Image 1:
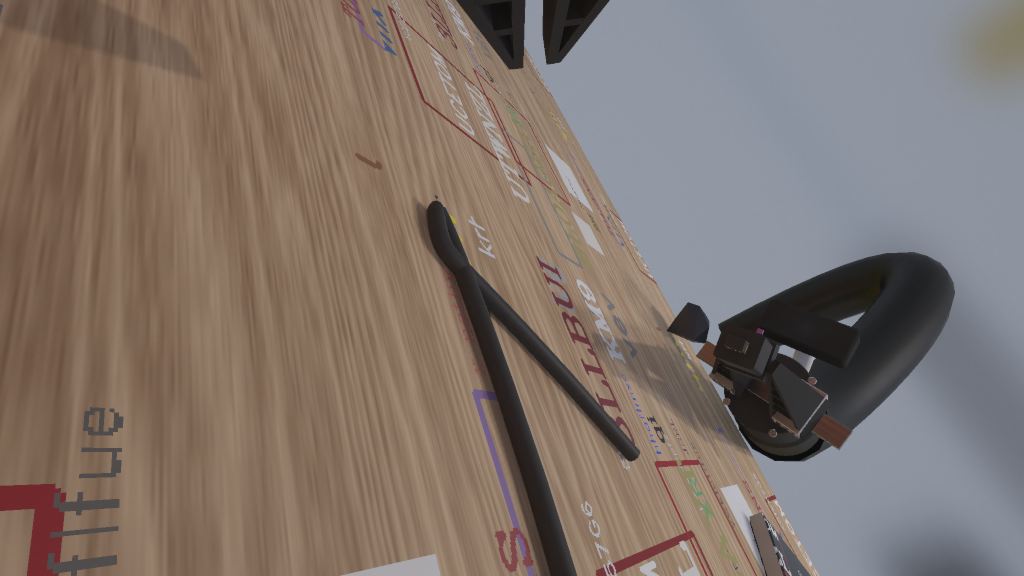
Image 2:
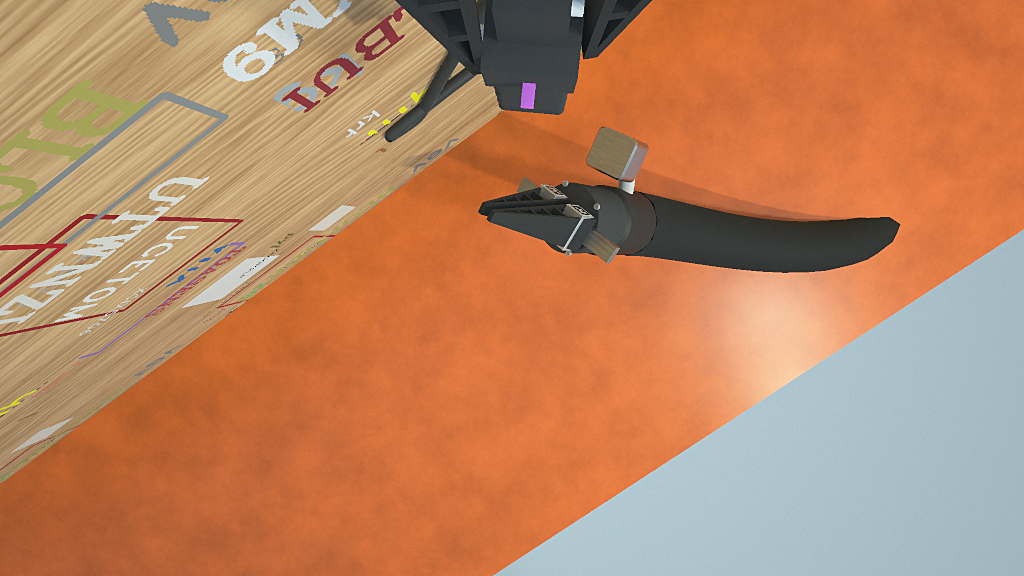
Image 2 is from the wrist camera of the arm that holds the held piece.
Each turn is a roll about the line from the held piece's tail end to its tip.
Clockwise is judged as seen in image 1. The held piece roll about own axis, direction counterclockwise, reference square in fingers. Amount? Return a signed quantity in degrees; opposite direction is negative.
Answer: 13
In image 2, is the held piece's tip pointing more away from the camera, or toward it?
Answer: Away
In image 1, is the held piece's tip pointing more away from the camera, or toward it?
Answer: Toward
